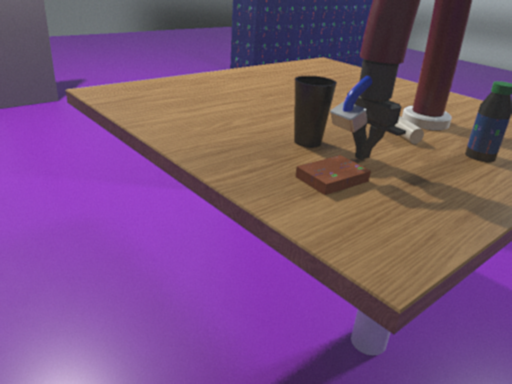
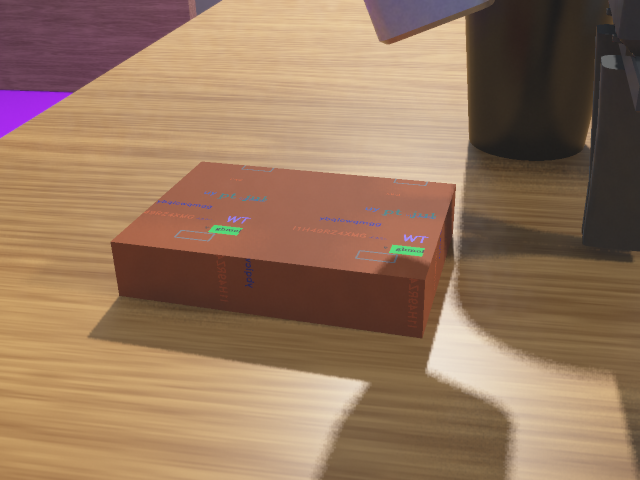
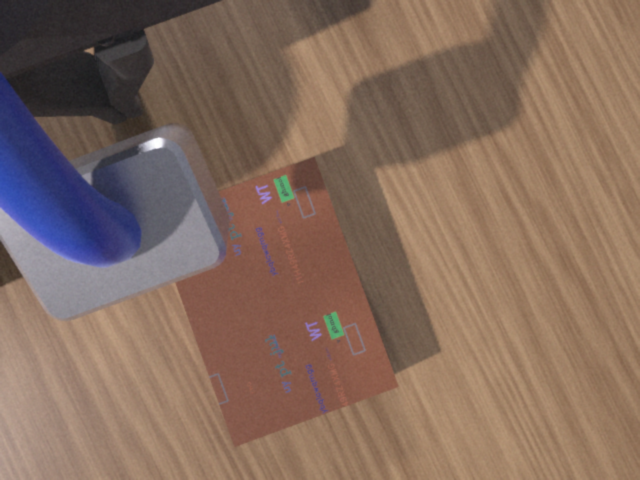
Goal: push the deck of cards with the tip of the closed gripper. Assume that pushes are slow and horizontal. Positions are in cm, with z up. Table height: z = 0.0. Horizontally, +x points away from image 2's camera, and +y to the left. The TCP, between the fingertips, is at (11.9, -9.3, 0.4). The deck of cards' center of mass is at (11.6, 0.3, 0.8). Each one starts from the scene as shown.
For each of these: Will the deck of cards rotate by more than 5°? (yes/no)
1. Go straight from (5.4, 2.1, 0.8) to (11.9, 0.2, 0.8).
no
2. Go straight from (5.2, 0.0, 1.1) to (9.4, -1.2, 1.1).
yes
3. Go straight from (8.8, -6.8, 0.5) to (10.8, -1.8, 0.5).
no
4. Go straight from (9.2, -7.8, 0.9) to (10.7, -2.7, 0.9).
no
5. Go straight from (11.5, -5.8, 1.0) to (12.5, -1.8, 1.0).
yes
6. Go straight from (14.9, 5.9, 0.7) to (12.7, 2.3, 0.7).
no
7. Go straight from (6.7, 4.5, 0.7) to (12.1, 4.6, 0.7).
yes
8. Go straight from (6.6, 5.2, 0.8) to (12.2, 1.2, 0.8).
yes
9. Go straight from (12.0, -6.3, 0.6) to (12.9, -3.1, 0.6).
yes
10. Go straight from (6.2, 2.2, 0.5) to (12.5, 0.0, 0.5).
no
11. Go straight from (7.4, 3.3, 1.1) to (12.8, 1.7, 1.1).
yes
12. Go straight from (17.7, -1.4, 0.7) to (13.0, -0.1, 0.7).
no
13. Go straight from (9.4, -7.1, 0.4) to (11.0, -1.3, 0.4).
no
